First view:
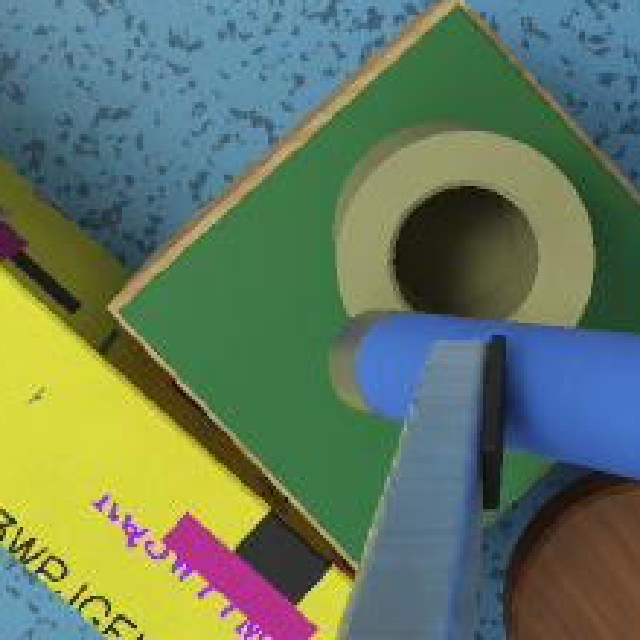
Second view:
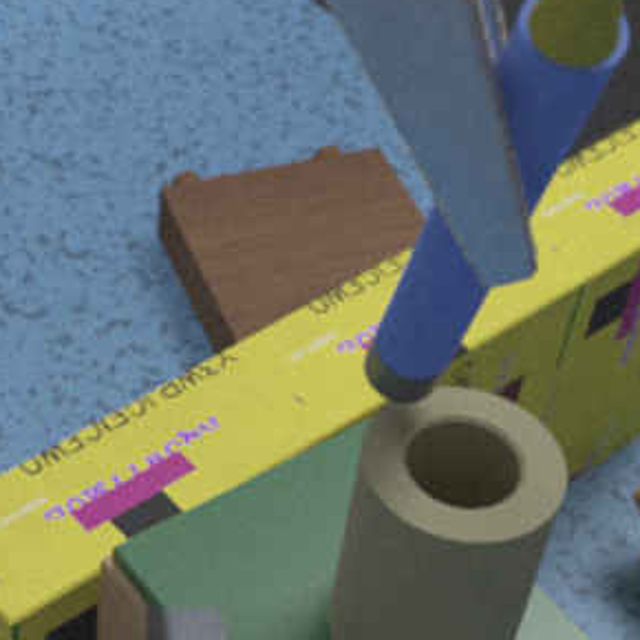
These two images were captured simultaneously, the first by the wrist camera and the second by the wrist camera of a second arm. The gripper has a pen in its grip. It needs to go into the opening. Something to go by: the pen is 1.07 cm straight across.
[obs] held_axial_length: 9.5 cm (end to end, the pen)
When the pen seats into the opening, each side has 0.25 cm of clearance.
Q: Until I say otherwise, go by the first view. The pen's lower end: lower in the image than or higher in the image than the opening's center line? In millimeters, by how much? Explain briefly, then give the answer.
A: Leading end at (374, 360), opening at (467, 259)
Gap along the axis ≈ 5.5 mm
Pushed straight in, it lands at (372, 352)
Its miss has a component of 91.3 px down in the image
Scale that way ≈ 9.31 px/mm
Offset = 91.3 / 9.31 = 9.8 mm
=> 9.8 mm lower

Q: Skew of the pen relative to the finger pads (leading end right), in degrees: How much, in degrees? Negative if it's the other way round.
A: -27

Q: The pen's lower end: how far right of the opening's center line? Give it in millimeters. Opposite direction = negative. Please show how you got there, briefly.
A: Leading end at (374, 360), opening at (467, 259)
Gap along the axis ≈ 5.5 mm
Pushed straight in, it lands at (372, 352)
Its miss has a component of 94.6 px left
Scale that way ≈ 9.35 px/mm
Offset = 94.6 / 9.35 = 10.1 mm
=> -10.1

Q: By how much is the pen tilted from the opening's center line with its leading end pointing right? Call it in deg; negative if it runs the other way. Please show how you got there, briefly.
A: Leading end at (374, 360)
50 mm back along its center line: (589, 397)
If it were straight, that would be at (395, 462)
The difference has a component of 197.9 px right
At about 12.72 px/mm, that's 197.9 / 12.72 = 15.6 mm
Its back end leans asin(15.6 / 50) = 18° that way, so its leading end points left
=> -18

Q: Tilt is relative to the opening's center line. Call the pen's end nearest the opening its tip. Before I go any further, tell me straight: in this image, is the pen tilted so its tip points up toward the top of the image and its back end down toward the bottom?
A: No
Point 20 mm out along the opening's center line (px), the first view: (484, 280)
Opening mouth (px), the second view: (463, 461)
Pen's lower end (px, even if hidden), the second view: (400, 371)
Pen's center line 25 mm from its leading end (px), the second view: (441, 289)
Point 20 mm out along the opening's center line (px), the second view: (490, 360)
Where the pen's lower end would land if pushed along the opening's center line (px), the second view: (394, 398)

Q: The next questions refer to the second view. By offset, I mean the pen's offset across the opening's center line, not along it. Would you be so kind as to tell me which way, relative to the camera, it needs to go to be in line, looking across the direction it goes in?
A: Toward the camera

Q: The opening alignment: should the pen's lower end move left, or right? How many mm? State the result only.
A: 11.1 mm right

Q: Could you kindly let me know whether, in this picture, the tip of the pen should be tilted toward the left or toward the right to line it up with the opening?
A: The tip should be tilted toward the right.
